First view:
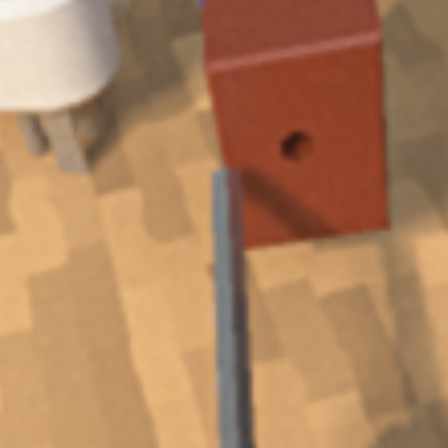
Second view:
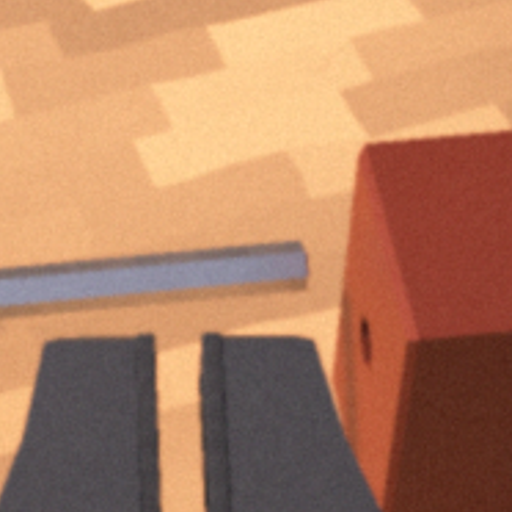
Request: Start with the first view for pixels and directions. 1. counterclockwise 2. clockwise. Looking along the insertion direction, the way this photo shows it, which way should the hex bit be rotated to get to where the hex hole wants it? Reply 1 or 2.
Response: 1
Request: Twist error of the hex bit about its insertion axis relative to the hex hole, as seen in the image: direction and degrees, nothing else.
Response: clockwise 10°
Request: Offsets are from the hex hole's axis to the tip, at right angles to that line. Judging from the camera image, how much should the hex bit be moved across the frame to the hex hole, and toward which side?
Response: 11.1 mm toward the right
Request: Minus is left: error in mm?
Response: -11.1 mm
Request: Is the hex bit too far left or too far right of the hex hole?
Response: left
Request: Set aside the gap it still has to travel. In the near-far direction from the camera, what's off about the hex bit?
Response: It's too far from the camera.
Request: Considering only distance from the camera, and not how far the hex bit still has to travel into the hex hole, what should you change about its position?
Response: Move it closer to the camera
